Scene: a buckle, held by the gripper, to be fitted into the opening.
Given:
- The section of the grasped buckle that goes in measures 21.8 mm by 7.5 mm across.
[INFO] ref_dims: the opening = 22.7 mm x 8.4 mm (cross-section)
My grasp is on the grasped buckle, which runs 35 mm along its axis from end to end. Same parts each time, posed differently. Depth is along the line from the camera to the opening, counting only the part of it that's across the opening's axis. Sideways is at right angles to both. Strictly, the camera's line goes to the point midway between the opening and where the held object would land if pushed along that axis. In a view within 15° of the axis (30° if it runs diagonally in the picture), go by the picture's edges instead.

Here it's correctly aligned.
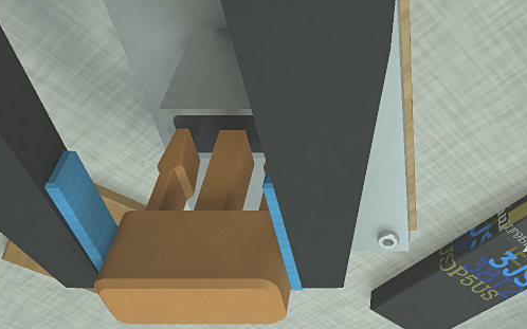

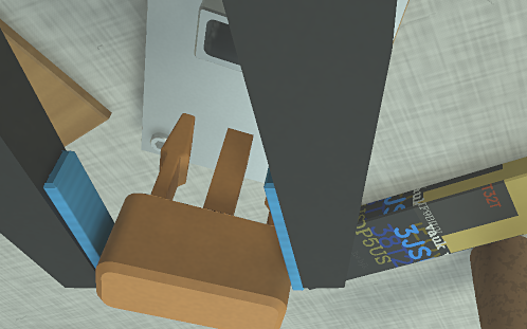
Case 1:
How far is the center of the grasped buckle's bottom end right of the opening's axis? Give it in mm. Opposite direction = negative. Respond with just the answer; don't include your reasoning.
+0.3

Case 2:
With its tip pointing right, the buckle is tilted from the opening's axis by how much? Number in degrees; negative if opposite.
0

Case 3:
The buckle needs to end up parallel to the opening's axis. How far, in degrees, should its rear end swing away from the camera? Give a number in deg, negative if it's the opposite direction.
0

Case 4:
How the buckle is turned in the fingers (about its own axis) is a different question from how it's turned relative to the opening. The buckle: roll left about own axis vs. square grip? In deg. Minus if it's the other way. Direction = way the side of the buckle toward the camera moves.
-21

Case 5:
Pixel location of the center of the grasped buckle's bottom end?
[238, 145]

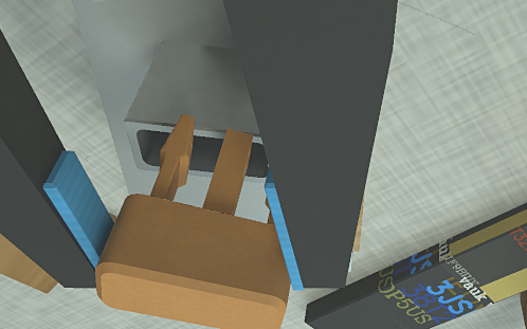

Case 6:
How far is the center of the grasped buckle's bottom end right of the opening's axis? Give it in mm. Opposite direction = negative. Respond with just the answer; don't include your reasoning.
+5.0

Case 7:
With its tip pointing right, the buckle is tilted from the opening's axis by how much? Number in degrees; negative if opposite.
0

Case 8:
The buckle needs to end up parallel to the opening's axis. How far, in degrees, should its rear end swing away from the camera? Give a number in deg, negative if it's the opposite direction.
0

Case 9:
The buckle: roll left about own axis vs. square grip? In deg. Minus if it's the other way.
-20

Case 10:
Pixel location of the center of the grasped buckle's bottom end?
[238, 145]

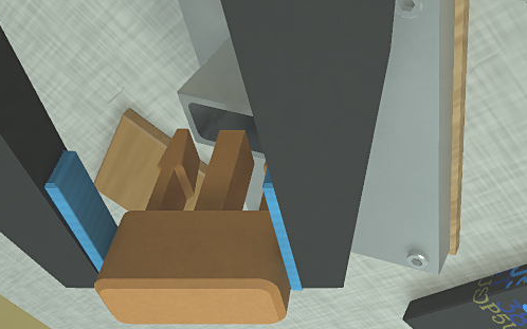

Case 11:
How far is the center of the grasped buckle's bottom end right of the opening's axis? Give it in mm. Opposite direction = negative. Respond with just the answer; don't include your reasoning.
-0.1

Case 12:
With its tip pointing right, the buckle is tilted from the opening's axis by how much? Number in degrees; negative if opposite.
-14

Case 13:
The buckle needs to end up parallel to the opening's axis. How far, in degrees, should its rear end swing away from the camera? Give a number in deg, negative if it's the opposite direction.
+13

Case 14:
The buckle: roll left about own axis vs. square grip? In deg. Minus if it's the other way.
0

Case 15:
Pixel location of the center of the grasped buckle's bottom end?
[238, 145]

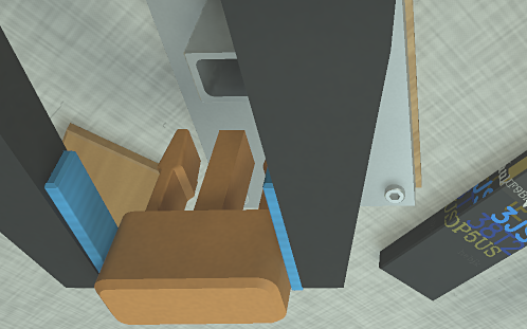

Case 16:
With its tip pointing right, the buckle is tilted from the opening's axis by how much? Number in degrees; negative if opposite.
0

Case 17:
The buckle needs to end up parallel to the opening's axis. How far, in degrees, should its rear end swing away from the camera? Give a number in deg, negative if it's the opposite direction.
0

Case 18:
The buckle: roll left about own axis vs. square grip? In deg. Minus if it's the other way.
+1

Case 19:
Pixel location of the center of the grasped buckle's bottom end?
[238, 145]

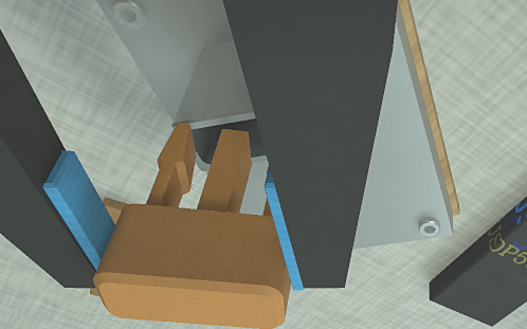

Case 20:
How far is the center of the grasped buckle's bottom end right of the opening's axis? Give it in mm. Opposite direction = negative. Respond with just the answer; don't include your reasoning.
-1.8

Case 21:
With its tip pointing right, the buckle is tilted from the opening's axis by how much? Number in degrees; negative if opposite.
0

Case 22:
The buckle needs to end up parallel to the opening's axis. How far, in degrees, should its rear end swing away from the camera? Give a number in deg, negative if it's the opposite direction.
0

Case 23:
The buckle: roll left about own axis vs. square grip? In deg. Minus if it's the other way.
-8

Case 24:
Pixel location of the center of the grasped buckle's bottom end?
[238, 145]

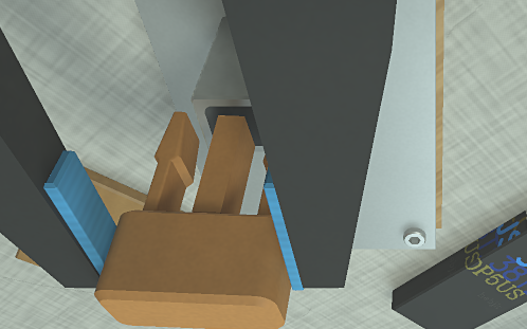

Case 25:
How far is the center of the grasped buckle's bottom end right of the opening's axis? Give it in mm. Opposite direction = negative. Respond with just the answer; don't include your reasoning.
-5.8

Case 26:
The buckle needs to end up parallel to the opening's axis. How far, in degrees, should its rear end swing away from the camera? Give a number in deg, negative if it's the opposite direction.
-10

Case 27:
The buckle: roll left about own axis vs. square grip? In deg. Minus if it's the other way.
0

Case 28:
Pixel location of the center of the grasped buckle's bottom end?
[237, 129]

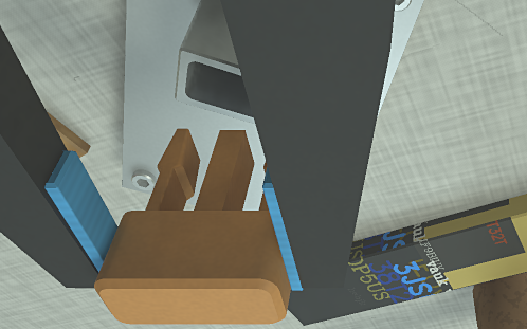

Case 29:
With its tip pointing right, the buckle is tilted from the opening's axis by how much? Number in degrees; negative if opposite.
0

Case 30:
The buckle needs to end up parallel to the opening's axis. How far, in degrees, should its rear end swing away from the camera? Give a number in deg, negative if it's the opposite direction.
0

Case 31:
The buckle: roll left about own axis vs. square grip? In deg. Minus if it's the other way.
0

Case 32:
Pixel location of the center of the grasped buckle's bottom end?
[238, 145]
